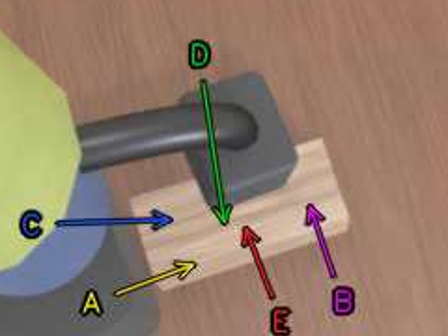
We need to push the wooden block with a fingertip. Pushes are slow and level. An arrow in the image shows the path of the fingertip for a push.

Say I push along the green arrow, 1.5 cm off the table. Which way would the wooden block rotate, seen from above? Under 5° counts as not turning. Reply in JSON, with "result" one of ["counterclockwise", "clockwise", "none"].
{"result": "counterclockwise"}
